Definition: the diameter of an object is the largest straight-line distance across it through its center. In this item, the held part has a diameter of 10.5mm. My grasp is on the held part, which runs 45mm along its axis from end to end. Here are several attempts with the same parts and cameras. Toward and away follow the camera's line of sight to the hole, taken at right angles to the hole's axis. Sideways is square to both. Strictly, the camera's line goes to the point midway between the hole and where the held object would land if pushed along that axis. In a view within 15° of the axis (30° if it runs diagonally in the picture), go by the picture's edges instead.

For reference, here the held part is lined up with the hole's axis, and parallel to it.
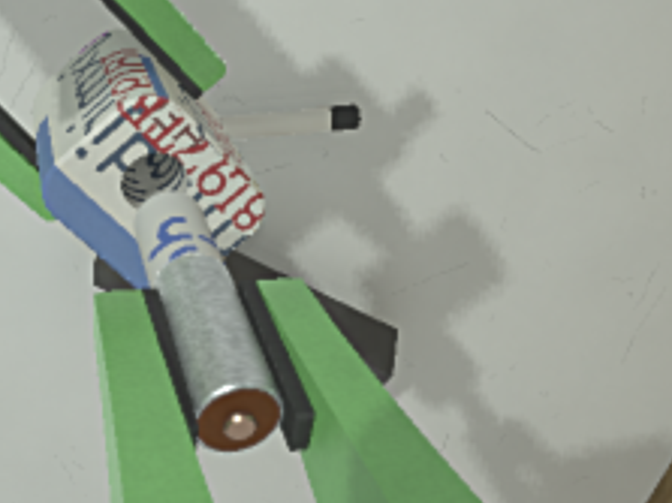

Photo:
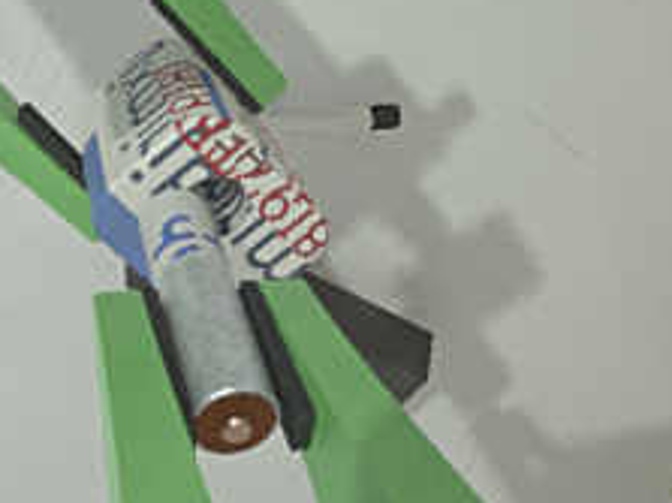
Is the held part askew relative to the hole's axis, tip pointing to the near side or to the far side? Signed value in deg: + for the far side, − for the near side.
0.0

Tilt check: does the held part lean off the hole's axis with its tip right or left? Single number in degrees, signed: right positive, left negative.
0.0
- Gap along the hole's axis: 0.2 mm

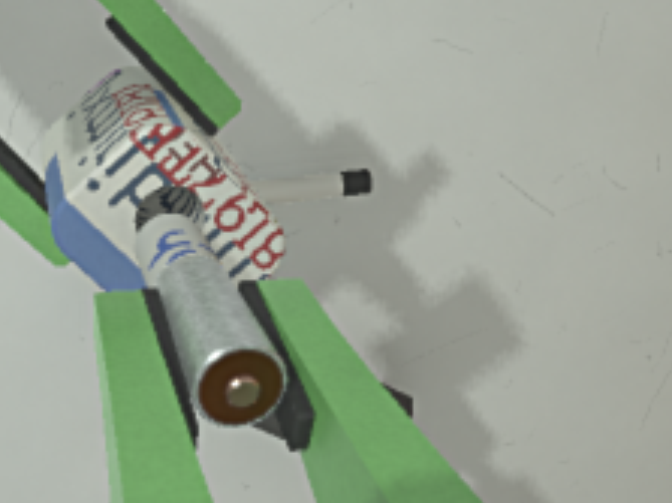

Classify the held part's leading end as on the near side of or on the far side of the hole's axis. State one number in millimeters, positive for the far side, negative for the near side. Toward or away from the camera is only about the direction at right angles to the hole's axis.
2.4

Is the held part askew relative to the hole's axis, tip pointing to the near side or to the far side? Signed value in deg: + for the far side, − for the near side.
5.4
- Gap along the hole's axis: 3.4 mm

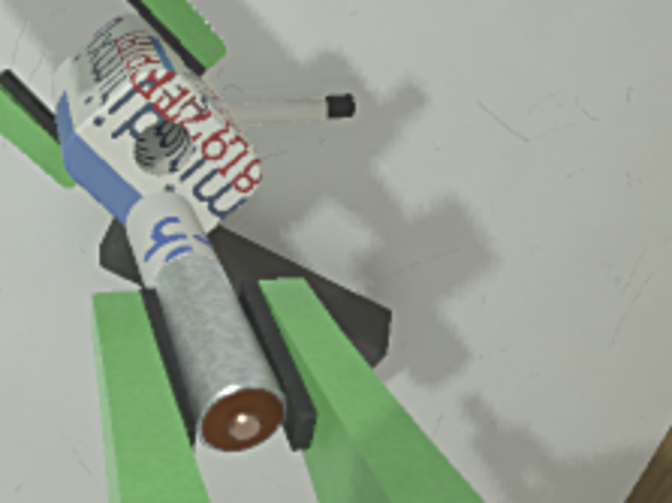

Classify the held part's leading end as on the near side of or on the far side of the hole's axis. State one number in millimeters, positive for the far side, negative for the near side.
-4.8

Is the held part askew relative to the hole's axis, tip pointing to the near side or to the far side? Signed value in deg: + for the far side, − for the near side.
-1.0

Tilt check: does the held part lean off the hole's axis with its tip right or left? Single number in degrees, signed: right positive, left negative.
-2.1
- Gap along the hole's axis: 29.9 mm

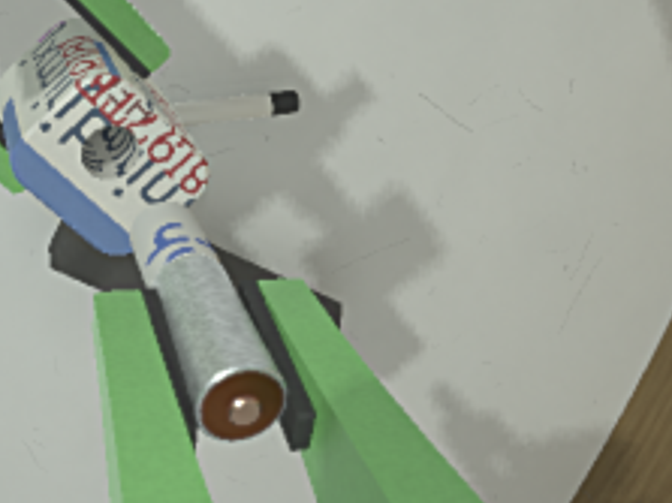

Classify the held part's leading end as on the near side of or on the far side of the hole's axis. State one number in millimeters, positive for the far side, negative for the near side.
-1.5

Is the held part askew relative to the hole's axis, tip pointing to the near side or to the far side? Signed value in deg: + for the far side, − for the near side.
5.8

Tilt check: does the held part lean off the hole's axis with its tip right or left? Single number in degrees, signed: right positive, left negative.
0.5
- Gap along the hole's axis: 32.3 mm

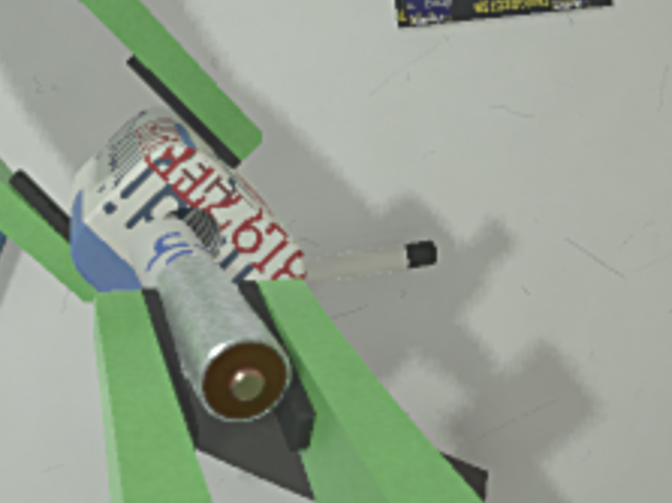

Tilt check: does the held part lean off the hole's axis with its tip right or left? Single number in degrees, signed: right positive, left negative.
-6.0
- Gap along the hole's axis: 3.6 mm
